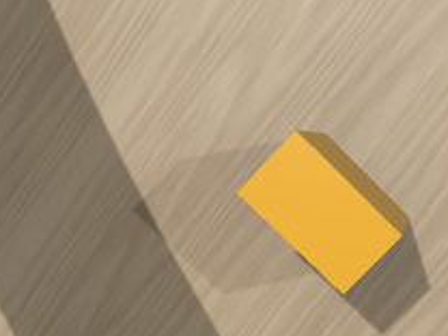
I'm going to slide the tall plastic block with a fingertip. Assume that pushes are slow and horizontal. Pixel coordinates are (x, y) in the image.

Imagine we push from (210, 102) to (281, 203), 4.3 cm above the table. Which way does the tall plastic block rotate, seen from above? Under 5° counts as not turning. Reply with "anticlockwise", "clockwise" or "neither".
anticlockwise
